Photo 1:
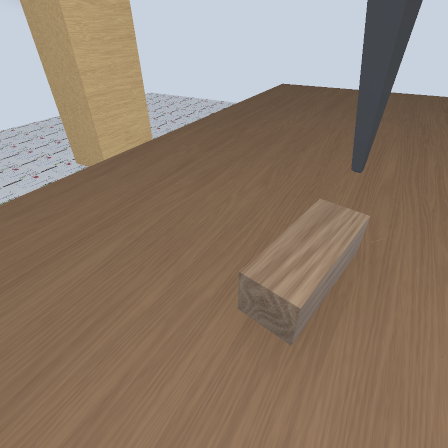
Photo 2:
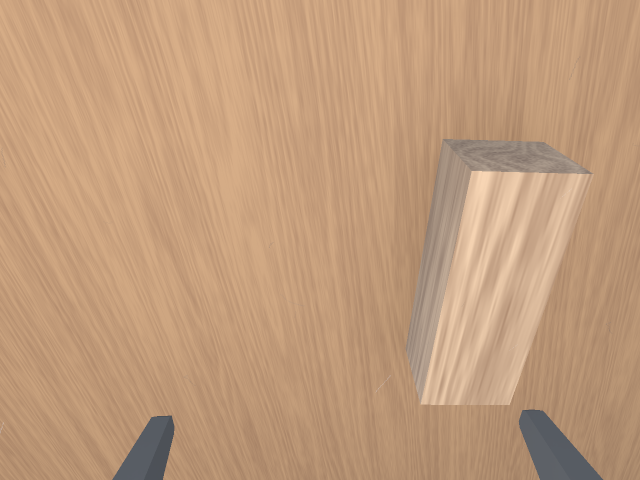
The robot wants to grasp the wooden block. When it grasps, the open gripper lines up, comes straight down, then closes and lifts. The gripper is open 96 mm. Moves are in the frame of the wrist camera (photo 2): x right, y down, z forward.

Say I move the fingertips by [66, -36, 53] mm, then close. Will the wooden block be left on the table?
Yes.

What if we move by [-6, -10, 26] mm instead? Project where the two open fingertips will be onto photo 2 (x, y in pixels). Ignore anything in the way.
[180, 358] and [466, 354]

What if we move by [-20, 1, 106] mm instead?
[202, 338] and [388, 336]

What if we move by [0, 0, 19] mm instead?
[193, 396] and [492, 391]
